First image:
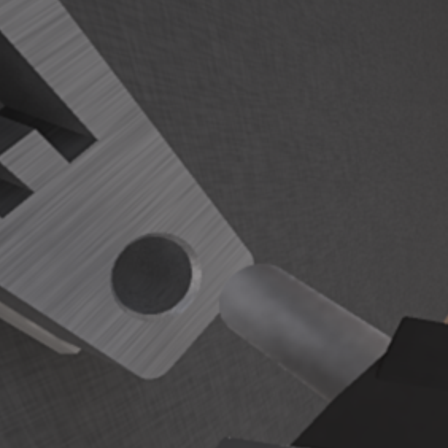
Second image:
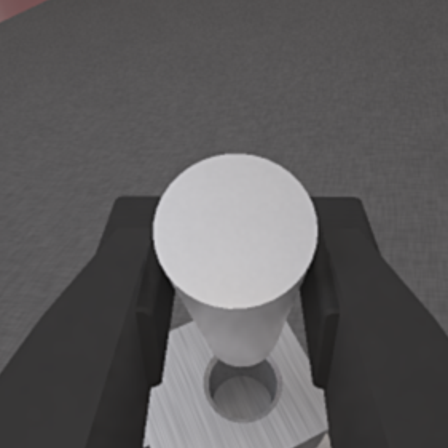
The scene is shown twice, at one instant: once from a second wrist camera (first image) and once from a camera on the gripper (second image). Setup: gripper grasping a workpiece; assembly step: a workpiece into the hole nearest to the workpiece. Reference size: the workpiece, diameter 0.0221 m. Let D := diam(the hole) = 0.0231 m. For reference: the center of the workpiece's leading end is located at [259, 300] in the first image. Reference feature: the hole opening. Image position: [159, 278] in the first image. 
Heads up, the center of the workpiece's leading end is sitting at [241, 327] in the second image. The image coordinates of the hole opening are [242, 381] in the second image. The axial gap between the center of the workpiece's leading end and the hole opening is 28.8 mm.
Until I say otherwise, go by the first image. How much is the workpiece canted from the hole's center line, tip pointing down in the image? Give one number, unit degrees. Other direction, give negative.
-9
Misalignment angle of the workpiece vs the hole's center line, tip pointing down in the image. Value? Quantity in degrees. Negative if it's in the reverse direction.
-9
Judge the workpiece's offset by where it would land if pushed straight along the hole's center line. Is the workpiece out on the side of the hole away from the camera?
Yes
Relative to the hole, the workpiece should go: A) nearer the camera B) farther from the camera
A
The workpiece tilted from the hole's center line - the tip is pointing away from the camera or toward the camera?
away
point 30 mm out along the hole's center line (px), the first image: [243, 314]
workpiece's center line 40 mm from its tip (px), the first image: [351, 363]
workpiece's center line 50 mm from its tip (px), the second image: [239, 288]
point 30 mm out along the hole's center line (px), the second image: [244, 348]
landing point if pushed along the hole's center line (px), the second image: [240, 361]
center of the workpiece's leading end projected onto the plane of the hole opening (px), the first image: [180, 268]
